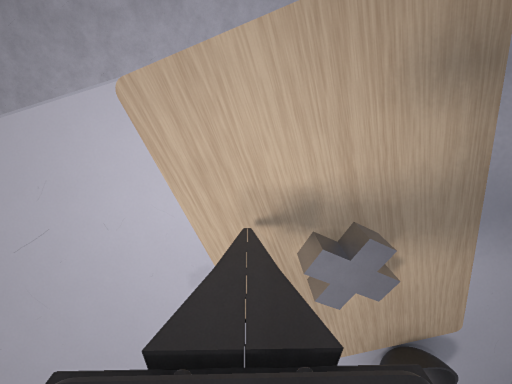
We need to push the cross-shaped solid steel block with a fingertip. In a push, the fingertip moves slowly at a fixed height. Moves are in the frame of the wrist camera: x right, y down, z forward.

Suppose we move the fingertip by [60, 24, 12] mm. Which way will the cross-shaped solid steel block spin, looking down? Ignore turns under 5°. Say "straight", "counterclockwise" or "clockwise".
straight

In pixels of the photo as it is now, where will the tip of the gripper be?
[321, 256]

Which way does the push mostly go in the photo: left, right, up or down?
right

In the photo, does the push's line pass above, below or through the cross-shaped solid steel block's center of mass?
Through it
